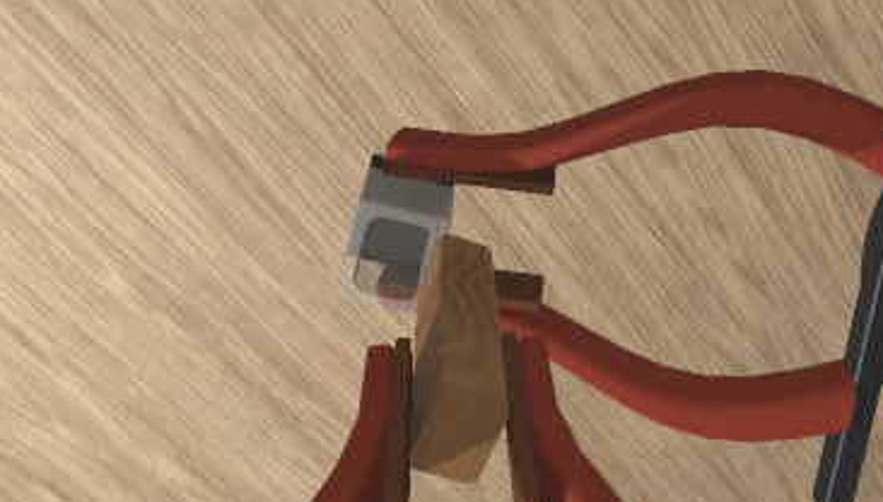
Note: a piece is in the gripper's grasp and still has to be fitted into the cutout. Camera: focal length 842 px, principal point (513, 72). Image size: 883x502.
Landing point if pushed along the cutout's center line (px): (454, 269)
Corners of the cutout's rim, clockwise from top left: (369, 213), (435, 229), (414, 303), (349, 289)
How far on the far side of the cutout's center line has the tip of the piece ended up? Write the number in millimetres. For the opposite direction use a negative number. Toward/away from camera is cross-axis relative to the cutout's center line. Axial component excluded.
+1
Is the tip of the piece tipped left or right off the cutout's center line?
Left
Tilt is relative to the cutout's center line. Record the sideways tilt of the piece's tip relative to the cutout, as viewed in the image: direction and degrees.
Left, 3°
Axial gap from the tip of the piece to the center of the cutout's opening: 1 mm
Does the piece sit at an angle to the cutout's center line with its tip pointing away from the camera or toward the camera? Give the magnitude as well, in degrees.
Away, 1 degree
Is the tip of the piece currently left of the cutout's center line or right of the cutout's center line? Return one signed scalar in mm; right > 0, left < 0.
+13
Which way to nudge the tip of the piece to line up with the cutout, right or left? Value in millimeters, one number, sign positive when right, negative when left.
-13
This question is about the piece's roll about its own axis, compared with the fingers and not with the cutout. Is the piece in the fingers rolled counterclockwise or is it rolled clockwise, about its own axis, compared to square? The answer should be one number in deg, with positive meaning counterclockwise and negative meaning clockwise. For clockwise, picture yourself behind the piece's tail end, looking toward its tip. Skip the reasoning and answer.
-23
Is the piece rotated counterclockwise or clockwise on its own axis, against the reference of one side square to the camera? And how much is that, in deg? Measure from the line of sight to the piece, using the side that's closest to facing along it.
Clockwise, 23 degrees
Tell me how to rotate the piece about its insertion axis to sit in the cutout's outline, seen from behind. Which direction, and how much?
Counterclockwise, 6 degrees
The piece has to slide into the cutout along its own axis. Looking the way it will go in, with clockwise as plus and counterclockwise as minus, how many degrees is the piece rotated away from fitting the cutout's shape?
+6°
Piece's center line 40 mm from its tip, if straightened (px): (445, 408)
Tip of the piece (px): (454, 272)
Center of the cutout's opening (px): (392, 259)
